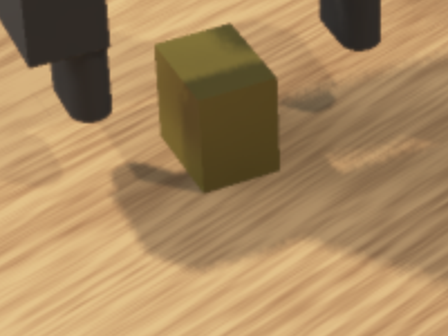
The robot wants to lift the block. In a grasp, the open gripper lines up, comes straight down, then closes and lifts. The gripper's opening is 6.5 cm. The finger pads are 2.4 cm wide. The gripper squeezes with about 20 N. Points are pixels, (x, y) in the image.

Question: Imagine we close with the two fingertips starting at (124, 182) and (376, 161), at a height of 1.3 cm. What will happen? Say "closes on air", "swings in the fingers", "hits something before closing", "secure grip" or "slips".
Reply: slips
